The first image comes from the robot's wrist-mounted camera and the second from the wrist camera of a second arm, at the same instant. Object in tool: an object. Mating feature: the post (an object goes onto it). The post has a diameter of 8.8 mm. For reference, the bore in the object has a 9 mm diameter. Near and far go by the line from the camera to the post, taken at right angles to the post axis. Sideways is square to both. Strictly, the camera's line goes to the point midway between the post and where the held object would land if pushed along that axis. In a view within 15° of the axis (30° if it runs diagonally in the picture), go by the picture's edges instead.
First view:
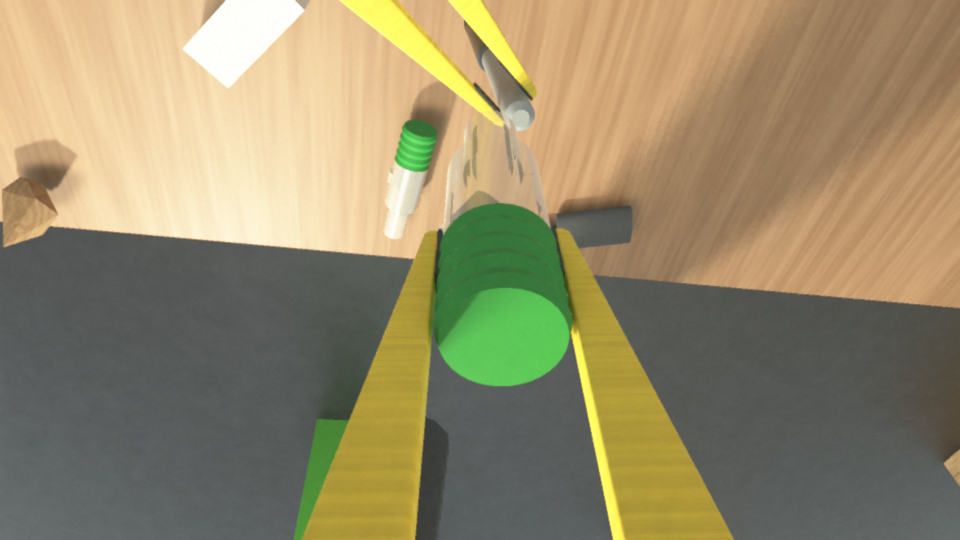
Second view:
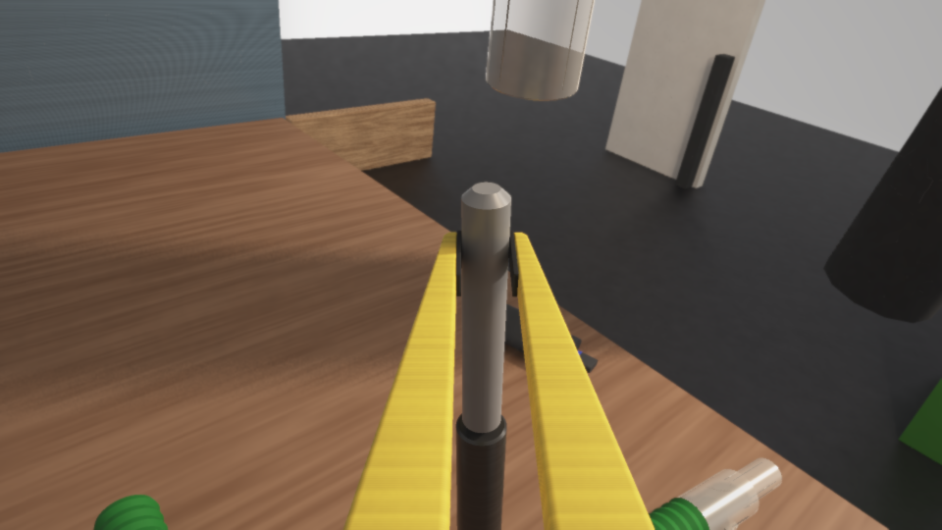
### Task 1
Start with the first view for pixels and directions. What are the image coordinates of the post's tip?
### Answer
(520, 118)

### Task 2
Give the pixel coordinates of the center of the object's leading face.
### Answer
(490, 135)

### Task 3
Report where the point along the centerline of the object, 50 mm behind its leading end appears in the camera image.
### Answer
(497, 247)

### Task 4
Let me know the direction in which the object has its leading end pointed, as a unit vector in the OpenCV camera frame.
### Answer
[-0.01, -0.58, 0.82]

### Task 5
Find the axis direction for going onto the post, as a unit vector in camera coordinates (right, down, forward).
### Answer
[-0.11, -0.58, 0.81]

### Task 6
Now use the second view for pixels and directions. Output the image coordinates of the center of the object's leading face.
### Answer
(531, 84)

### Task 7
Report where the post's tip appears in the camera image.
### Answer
(486, 188)

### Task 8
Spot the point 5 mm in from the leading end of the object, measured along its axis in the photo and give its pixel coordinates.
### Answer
(536, 48)

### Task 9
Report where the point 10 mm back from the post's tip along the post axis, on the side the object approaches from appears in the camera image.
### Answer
(487, 133)

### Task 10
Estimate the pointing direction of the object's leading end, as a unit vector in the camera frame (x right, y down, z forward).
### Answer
[-0.08, 0.80, 0.59]

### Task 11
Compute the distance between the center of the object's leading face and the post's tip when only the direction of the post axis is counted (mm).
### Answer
21 mm

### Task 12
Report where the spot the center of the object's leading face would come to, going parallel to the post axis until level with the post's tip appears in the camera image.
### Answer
(523, 216)

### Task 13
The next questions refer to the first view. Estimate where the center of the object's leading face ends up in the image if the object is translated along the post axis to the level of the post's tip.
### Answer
(481, 105)

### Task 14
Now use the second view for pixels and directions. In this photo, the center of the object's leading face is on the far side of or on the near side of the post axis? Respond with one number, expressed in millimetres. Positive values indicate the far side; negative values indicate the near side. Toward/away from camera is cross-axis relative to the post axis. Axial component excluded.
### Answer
-10

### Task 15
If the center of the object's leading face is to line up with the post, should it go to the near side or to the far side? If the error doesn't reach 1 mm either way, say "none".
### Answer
Far side

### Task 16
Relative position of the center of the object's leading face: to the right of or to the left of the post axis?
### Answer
Right

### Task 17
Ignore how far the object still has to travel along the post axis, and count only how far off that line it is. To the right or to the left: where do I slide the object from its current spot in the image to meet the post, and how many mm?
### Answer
To the left, 6 mm

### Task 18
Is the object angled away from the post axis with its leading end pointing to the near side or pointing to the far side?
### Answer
Far side

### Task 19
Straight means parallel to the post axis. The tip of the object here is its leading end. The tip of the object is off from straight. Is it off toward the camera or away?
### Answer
away

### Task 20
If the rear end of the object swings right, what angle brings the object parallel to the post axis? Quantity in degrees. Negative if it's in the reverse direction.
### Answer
-5

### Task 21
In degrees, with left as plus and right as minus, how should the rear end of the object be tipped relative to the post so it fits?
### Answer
+5°

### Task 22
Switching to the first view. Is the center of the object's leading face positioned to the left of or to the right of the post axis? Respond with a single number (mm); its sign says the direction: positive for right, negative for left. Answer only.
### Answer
-9
